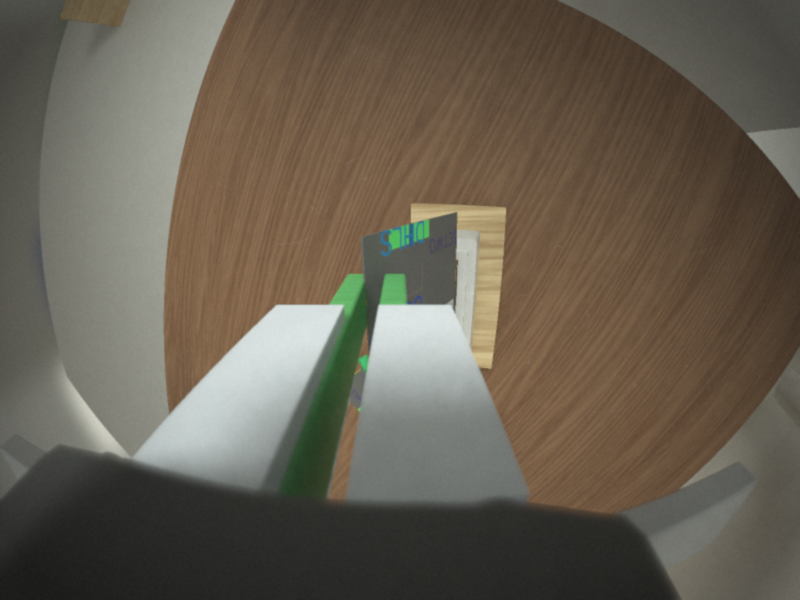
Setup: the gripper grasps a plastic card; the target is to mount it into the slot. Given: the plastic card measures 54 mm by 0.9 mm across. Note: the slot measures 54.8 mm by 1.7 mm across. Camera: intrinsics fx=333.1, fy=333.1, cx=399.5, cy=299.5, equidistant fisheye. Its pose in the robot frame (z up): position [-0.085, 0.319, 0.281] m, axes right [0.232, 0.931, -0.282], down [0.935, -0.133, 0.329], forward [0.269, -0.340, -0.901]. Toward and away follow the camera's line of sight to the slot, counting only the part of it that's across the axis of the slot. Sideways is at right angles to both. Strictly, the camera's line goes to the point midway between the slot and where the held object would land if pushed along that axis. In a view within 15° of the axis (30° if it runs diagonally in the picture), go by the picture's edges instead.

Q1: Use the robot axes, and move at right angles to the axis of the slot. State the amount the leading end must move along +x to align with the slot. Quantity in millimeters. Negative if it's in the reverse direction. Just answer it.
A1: 34.6
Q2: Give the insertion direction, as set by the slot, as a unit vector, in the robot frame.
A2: [0.00, 0.00, -1.00]
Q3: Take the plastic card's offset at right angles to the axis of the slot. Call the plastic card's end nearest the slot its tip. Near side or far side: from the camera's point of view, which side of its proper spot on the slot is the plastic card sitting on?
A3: Near side
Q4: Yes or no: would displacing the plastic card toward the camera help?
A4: No
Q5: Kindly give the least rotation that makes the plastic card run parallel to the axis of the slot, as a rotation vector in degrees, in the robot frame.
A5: [-18, 2, 0]
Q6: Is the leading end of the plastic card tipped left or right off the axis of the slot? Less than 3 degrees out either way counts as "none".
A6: Right
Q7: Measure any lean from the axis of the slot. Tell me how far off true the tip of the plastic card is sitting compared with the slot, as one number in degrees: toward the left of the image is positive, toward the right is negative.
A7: -15°
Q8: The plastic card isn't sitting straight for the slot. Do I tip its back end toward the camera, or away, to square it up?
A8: Toward
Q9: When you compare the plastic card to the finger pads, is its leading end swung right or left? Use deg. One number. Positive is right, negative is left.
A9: 34
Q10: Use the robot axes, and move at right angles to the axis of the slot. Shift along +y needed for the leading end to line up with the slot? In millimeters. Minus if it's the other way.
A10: -11.0
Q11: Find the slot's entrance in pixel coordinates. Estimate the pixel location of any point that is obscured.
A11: (454, 297)
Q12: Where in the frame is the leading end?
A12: (456, 256)
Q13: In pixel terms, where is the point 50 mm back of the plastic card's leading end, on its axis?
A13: (412, 278)
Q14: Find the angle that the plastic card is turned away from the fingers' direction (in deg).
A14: 34 degrees
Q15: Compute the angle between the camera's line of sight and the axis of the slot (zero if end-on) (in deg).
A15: 20 degrees
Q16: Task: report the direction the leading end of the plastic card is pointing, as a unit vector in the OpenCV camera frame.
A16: [0.56, -0.33, 0.76]
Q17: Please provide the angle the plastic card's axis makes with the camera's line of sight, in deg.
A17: 28 degrees
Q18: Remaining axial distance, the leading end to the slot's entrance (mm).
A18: 26.6 mm
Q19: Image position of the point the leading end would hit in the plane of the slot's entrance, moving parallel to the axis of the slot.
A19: (460, 248)
